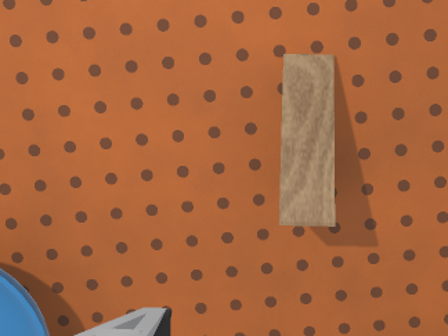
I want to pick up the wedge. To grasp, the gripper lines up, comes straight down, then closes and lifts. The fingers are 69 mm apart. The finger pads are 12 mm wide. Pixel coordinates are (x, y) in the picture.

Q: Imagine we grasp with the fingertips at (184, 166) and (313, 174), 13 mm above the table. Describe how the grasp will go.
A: A finger hits the wedge on the way in.
